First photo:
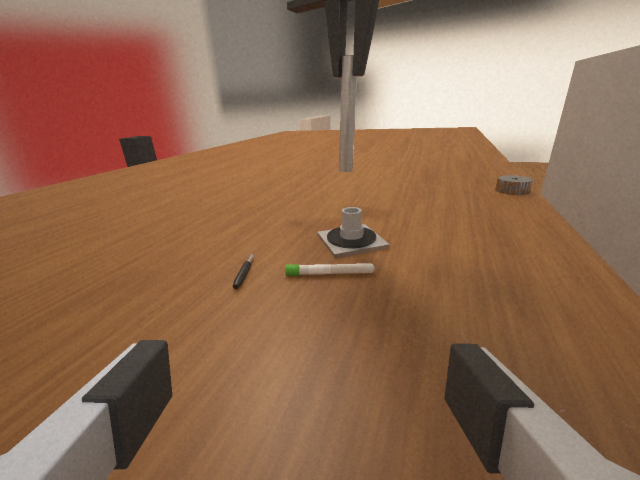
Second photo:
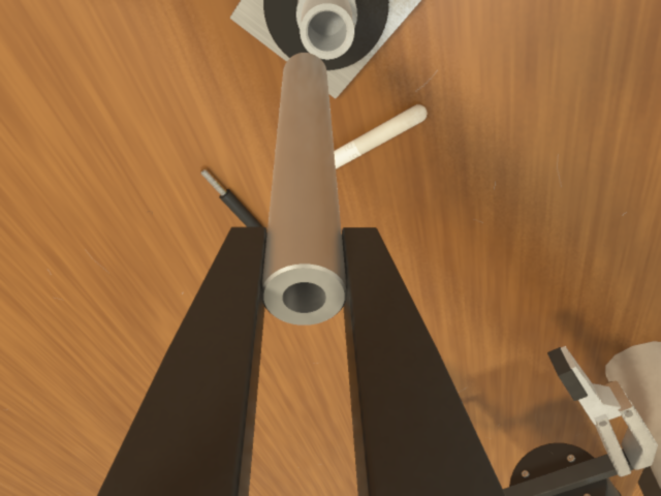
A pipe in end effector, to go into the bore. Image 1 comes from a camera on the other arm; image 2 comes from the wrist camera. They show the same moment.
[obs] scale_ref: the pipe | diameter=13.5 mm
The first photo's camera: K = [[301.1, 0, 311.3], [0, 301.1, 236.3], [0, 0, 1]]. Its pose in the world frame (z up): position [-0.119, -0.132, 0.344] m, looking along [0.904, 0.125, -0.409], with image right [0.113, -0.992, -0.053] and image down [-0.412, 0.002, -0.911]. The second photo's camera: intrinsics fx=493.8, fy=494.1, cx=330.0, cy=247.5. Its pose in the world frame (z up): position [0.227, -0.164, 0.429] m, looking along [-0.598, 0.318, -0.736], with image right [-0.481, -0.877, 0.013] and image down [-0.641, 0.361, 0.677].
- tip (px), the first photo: (345, 170)
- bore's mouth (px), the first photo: (351, 210)
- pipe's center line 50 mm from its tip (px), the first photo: (347, 115)
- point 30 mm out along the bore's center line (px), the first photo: (351, 180)
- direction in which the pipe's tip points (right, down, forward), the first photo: [0.00, 0.92, 0.38]
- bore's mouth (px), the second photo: (327, 32)
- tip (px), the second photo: (305, 75)
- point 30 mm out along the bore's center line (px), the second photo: (327, 65)
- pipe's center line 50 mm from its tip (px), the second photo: (304, 154)
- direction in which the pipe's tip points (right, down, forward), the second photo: [-0.04, -0.63, 0.77]
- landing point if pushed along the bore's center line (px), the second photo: (307, 30)
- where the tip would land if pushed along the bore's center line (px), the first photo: (345, 208)

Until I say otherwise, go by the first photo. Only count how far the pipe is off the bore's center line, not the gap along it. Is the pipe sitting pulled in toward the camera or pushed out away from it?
Pushed out away from the camera, 4.1 mm.

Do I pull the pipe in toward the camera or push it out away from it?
Pull it in toward the camera, 4.1 mm.

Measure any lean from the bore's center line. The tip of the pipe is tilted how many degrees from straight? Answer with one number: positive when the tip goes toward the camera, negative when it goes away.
+2°

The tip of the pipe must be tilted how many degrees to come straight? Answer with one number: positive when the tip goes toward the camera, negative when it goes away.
-2°

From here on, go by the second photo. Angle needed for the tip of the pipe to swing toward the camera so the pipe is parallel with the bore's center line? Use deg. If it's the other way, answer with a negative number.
3

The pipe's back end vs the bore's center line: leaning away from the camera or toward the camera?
toward

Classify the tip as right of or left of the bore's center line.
left

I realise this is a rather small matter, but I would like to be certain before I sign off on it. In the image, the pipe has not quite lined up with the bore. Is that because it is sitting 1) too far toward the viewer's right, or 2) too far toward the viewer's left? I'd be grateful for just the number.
2

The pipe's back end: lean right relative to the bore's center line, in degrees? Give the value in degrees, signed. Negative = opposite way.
1
